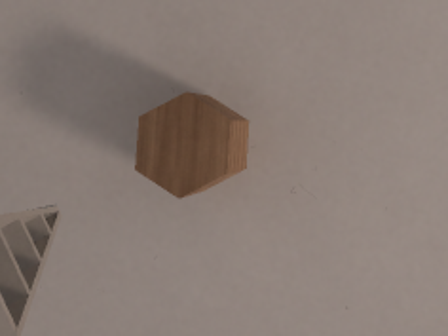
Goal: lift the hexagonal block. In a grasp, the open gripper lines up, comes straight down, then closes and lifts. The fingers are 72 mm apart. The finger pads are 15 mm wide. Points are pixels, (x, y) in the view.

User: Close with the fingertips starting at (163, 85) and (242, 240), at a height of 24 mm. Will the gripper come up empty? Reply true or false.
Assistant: false
